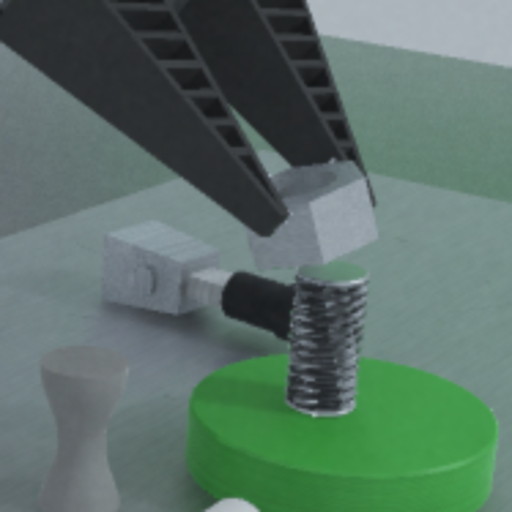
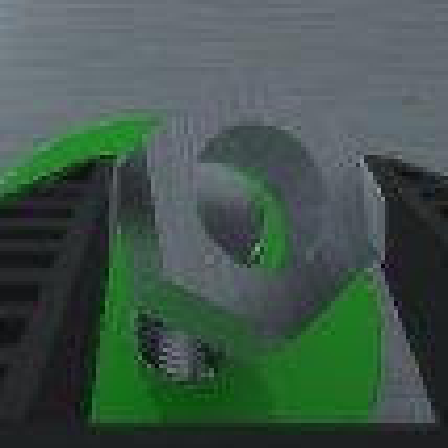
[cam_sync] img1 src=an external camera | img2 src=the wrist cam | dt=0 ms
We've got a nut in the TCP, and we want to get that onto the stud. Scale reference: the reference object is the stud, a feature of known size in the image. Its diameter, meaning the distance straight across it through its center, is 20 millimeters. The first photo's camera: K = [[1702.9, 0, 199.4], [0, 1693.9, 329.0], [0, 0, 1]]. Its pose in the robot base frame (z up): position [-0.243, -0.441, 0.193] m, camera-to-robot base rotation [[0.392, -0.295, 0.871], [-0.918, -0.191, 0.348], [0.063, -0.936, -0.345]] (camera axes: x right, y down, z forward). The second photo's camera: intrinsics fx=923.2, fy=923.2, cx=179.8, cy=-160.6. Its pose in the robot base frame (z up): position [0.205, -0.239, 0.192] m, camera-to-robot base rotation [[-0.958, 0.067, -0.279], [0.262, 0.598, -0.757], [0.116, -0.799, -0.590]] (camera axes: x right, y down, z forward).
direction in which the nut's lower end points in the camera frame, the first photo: [0.24, 0.91, 0.33]
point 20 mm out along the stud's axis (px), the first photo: (339, 197)
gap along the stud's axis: 5.8 mm
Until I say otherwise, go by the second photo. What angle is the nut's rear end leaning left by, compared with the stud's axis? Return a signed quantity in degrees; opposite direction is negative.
-14
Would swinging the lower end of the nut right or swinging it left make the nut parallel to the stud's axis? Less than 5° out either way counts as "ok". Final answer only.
right
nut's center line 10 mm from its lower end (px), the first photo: (304, 209)
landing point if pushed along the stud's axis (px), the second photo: (217, 248)
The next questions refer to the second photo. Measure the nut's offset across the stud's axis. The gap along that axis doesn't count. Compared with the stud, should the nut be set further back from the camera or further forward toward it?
Further back
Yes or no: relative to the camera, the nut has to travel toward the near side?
No
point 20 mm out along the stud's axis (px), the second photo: (226, 139)
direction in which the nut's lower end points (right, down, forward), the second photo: [-0.30, 0.60, 0.74]
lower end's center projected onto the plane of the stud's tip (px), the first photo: (311, 266)
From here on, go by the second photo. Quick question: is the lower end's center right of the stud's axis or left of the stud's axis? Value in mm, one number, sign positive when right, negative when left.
2.6
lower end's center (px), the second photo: (222, 228)
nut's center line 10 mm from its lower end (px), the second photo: (245, 208)
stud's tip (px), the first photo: (332, 270)
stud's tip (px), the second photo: (208, 214)
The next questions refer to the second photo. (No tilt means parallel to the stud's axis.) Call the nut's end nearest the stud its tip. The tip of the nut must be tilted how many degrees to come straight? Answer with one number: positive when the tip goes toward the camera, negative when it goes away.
+11°
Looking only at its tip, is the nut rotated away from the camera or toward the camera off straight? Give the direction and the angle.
Away from the camera, 11°
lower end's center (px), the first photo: (313, 245)
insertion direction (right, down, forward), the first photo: [-0.06, 0.94, 0.35]
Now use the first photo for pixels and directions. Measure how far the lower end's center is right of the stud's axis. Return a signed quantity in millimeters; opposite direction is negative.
-5.5
